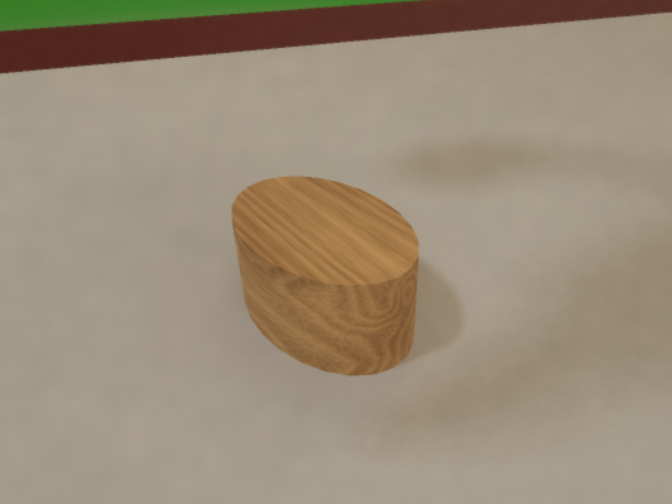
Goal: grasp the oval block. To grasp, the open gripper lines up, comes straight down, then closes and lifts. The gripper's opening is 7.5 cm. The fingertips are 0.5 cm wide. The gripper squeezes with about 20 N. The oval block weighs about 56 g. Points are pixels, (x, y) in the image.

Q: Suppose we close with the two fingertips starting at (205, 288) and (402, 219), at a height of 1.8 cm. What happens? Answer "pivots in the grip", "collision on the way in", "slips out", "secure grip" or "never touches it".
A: secure grip
